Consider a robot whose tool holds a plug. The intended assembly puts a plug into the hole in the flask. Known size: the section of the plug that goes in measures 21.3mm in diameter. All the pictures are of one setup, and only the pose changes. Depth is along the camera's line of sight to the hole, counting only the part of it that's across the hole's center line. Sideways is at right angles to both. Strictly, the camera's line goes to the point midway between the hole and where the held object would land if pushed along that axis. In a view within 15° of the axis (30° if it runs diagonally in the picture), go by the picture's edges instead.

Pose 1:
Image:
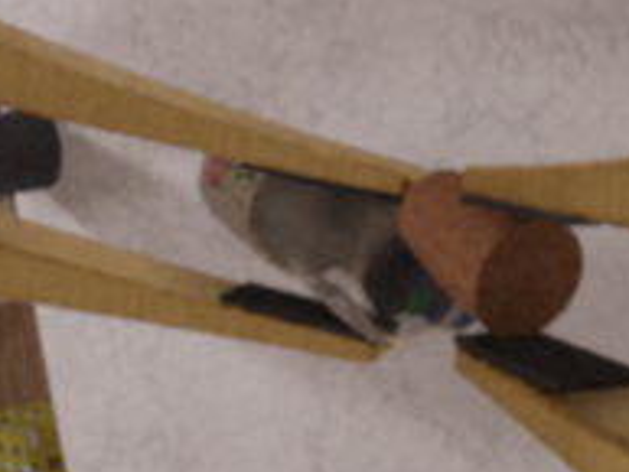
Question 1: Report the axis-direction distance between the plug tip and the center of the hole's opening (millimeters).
2

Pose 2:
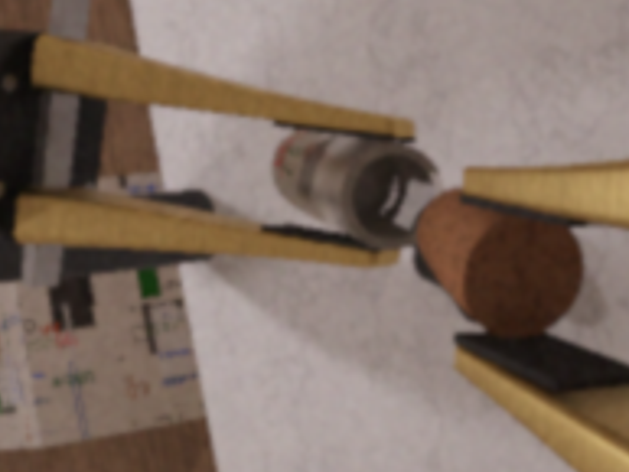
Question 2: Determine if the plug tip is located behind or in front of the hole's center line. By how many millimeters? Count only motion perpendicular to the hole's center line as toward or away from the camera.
5 mm in front
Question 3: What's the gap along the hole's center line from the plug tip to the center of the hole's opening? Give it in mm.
Unclear at this size: roughly 64 to 94 mm. A closer look would help.
